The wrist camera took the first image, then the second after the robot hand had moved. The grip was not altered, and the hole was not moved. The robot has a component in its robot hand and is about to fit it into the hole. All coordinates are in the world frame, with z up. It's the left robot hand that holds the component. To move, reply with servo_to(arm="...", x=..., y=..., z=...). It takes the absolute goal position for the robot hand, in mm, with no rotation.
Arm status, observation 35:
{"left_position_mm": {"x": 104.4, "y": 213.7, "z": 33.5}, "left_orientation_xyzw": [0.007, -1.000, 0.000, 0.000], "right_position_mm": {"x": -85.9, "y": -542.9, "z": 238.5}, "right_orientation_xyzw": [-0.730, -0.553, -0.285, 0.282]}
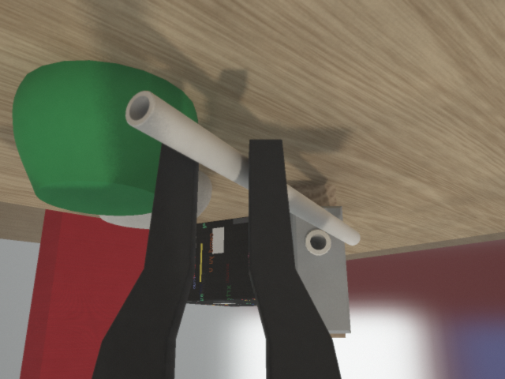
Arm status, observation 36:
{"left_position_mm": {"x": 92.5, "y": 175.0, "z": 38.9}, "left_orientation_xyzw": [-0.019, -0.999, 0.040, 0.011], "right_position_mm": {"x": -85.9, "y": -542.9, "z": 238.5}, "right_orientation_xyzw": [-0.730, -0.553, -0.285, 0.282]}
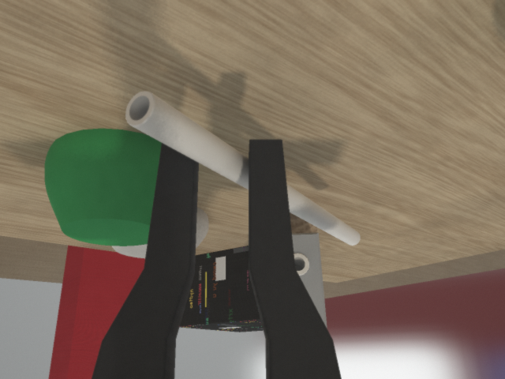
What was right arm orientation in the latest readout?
[-0.730, -0.553, -0.285, 0.282]

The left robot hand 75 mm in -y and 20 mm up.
servo_to(arm="left", x=92.5, y=100.0, z=58.9)
